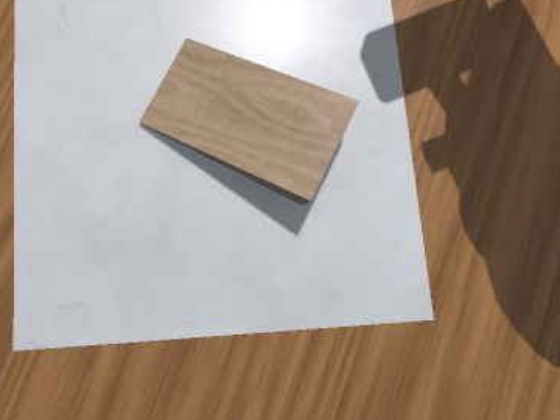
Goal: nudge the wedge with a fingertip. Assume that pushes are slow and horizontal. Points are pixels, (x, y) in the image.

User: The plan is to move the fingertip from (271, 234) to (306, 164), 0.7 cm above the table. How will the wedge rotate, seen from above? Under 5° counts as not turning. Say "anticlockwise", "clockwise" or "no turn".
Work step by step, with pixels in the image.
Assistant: In the image, it goes mostly up.
The center of mass is at (265, 126).
The push's line passes right of the center of mass.
Pushing up, right of the center of mass, turns it counterclockwise.
Answer: anticlockwise
